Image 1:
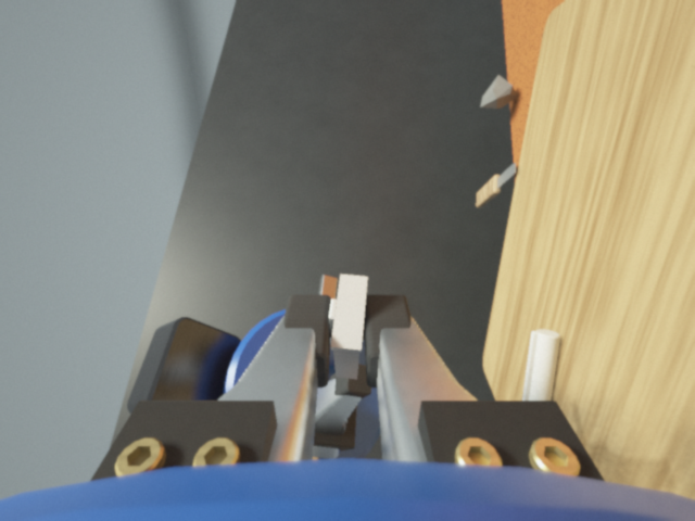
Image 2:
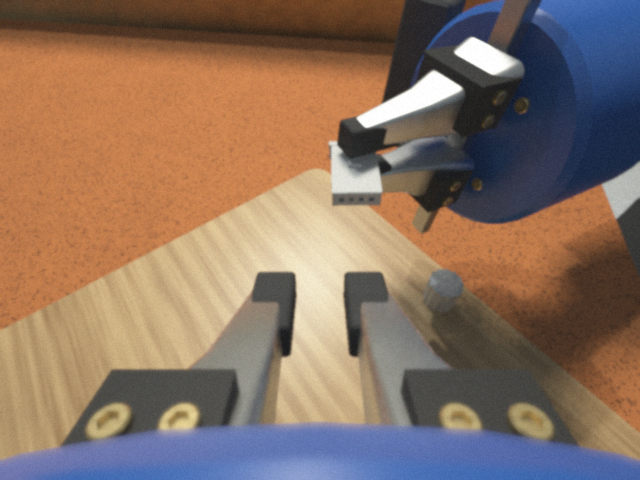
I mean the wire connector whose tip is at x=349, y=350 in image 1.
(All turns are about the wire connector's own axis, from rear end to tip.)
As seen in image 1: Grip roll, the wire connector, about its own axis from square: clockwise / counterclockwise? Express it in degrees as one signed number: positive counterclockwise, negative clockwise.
-6.1

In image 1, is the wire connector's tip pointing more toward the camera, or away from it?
away

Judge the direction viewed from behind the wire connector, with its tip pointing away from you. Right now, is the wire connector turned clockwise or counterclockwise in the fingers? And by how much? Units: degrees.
6.1 deg clockwise
